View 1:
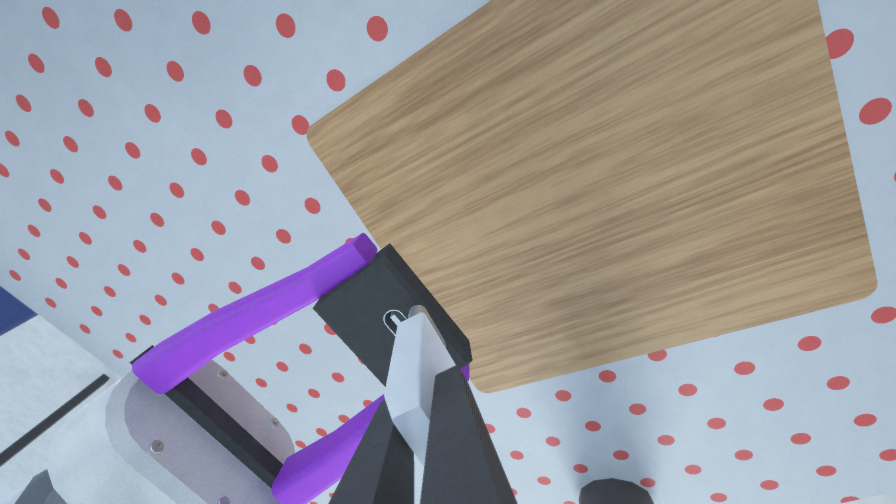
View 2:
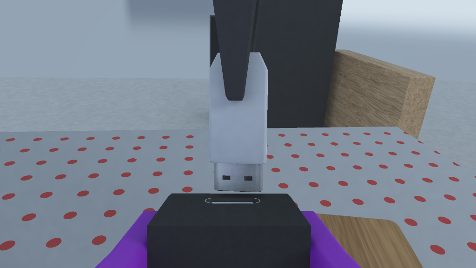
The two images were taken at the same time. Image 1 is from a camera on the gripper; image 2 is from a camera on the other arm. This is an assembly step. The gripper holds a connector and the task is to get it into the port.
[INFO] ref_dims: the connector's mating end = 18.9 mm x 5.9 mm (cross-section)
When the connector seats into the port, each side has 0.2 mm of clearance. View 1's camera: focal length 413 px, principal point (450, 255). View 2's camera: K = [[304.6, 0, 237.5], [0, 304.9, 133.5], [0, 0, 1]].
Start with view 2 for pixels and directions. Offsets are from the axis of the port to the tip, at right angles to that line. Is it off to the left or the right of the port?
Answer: right
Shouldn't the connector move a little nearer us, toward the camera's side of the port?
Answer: Yes
